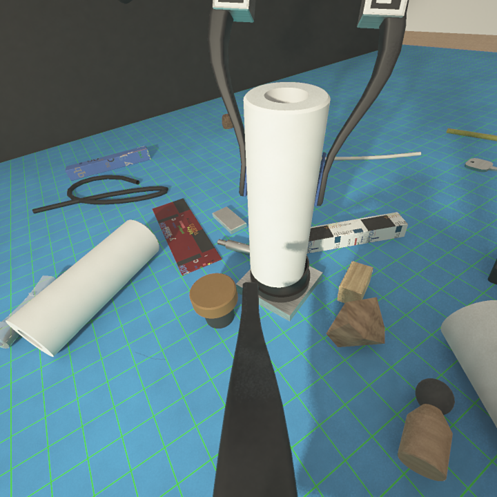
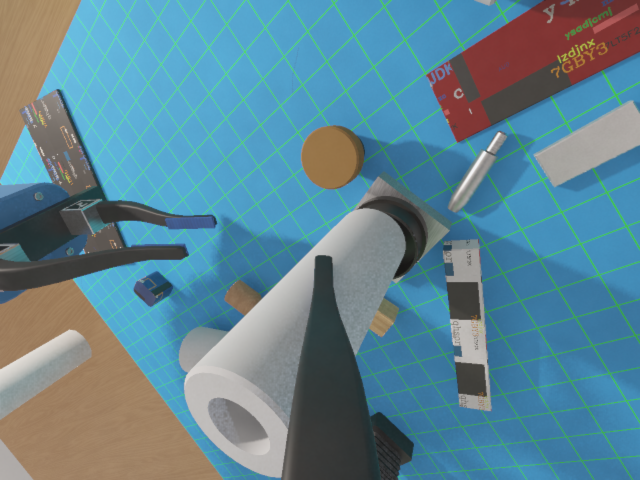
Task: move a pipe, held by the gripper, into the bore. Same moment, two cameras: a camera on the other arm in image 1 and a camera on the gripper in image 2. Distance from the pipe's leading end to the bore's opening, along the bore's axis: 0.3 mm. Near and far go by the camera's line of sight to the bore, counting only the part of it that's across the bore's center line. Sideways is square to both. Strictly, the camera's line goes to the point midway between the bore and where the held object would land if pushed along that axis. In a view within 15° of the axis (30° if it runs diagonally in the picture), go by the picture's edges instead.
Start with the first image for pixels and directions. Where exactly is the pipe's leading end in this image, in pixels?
(277, 266)

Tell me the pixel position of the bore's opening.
(280, 261)

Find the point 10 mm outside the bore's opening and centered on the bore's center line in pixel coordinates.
(281, 252)

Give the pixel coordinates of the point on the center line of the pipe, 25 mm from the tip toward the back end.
(278, 241)

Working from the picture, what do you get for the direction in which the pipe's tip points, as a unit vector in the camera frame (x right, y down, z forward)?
[0.04, 0.70, 0.71]

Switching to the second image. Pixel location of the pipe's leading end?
(369, 241)

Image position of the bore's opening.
(378, 247)

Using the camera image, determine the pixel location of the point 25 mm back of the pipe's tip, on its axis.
(354, 263)

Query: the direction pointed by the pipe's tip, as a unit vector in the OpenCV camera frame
[0.43, -0.41, 0.81]

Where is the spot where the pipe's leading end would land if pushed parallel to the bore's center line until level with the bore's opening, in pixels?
(369, 241)

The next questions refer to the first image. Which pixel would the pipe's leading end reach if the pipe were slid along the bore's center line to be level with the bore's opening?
(277, 266)

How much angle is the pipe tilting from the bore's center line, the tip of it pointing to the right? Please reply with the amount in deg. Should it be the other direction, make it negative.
-1

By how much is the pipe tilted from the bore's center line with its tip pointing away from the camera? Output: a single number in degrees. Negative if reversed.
0

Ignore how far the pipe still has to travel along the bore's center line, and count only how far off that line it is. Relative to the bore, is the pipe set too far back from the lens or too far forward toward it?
Too far forward toward the lens, 5.0 mm.

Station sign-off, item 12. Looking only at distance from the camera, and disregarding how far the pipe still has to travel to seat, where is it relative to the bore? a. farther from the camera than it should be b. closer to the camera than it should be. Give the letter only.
b

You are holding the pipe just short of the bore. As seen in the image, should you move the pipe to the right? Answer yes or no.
Yes

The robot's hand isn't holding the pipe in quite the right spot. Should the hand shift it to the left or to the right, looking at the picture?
It should shift it to the right.
